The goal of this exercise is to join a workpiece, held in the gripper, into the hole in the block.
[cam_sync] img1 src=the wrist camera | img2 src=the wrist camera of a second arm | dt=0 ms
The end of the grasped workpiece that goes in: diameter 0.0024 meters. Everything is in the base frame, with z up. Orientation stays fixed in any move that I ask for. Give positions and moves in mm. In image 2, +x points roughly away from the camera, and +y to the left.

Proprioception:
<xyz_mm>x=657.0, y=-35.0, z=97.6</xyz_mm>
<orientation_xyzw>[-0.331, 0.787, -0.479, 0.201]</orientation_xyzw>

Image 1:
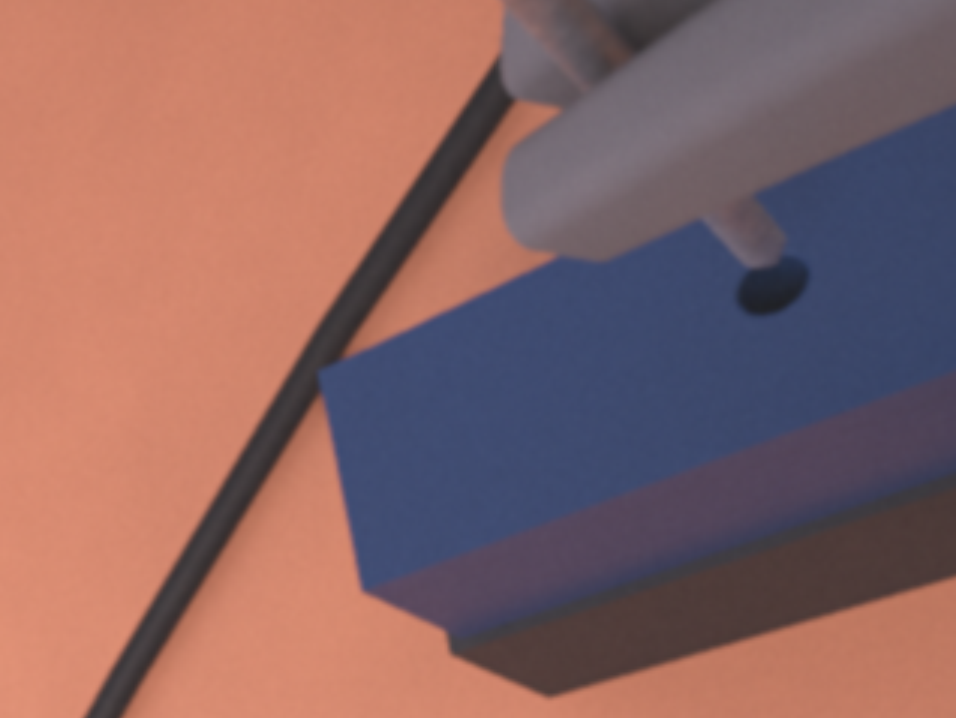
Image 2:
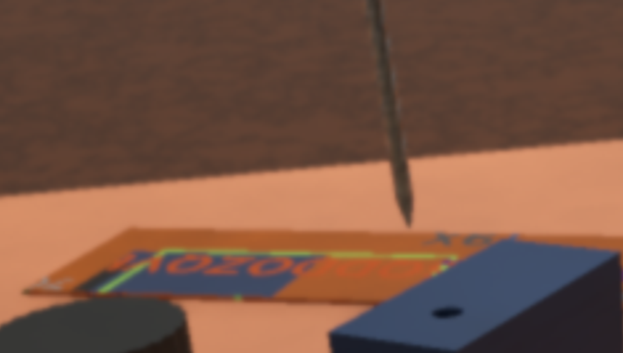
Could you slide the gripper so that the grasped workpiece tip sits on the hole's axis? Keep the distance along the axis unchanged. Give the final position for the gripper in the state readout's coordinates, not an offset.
x=656.5, y=-38.7, z=97.6
